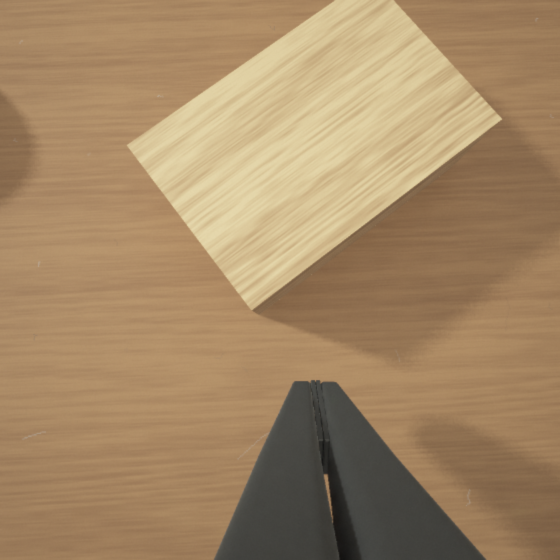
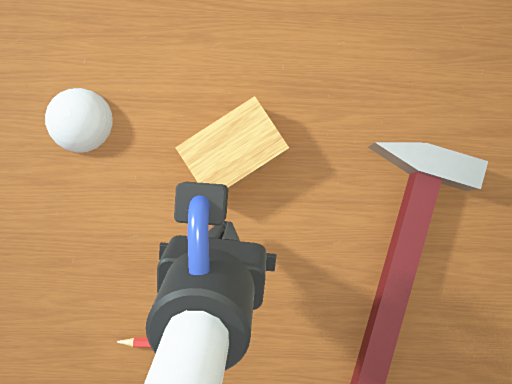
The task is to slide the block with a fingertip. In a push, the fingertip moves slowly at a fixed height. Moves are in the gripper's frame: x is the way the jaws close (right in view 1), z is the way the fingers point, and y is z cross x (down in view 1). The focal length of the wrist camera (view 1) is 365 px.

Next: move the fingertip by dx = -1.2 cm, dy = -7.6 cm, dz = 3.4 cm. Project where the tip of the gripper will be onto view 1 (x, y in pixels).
[281, 122]

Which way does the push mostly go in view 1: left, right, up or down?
up

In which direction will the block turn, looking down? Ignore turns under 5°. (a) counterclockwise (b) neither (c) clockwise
c

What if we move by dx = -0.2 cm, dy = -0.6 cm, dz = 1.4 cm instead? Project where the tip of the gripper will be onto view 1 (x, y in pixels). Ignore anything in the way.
[305, 352]

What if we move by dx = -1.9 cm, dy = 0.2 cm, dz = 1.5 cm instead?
[252, 369]

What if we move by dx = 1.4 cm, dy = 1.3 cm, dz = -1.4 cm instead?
[368, 470]
